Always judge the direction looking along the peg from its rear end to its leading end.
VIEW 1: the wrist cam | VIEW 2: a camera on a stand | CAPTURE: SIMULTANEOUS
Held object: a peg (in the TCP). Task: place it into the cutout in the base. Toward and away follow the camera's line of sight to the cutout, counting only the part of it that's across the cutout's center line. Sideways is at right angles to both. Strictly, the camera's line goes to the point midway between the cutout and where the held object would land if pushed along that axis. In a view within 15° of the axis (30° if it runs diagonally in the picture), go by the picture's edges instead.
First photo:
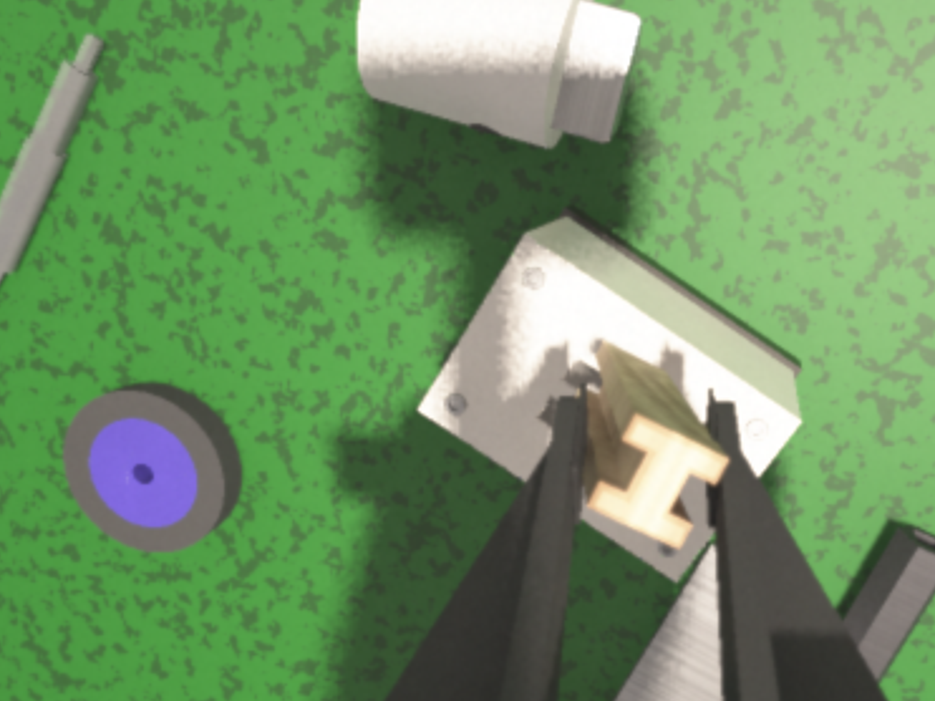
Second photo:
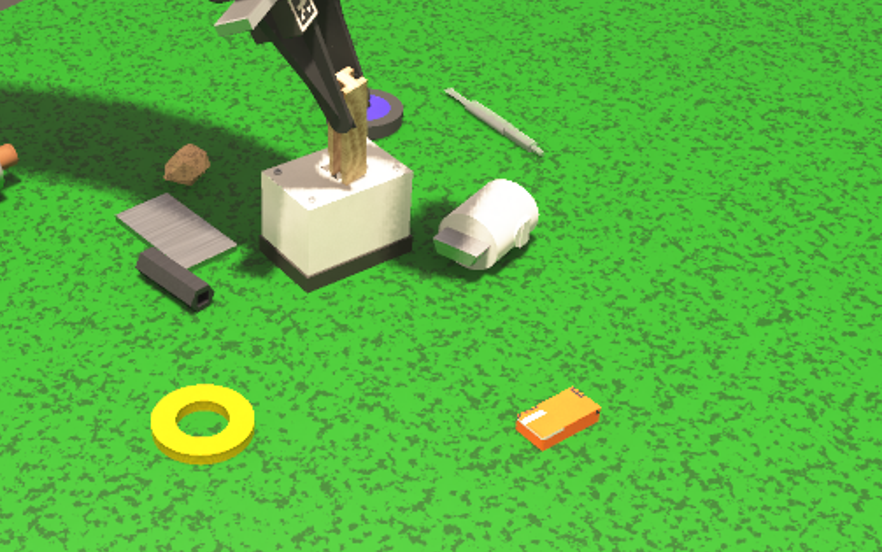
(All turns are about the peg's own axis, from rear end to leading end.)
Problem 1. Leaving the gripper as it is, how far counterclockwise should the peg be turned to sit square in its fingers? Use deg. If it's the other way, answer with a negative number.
26
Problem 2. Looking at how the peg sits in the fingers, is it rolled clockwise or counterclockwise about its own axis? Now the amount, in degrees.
26° clockwise
